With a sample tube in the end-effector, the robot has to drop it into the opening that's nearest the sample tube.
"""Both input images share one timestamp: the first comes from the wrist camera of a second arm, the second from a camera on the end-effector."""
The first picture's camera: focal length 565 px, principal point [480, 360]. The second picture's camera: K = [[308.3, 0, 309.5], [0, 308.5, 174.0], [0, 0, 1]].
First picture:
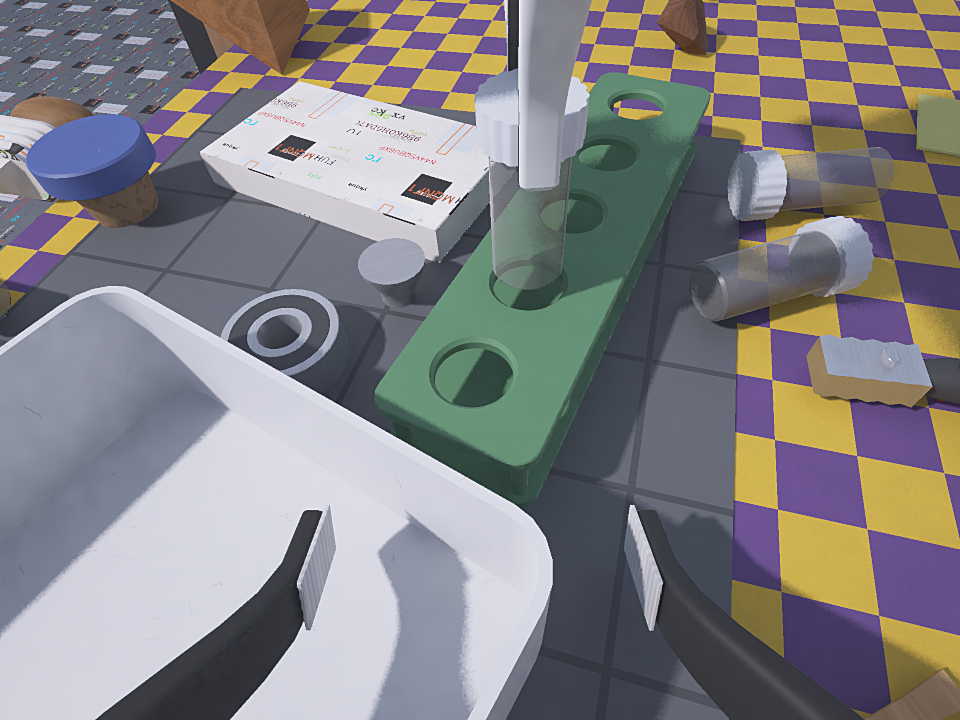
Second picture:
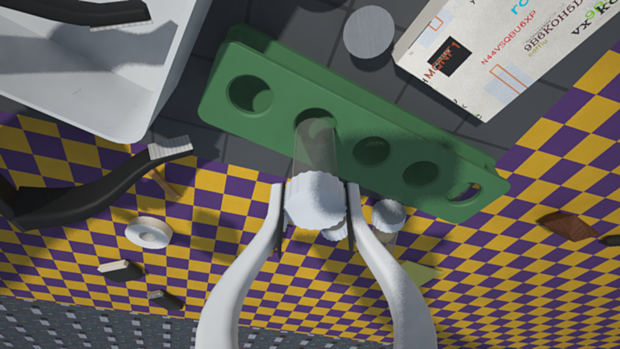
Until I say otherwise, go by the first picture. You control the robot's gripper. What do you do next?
It's lined up and straight, so guide it straight in.
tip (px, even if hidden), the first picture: [527, 266]
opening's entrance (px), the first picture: [528, 281]
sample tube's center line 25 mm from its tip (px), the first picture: [528, 199]
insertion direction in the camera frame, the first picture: [0.05, 0.61, 0.79]
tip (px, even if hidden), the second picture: [314, 133]
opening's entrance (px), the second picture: [315, 127]
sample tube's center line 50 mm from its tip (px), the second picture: [314, 202]
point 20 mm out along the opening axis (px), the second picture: [315, 149]
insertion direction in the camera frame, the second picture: [0.01, -0.69, 0.72]
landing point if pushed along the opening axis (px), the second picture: [314, 126]
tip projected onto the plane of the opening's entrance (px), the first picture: [527, 282]
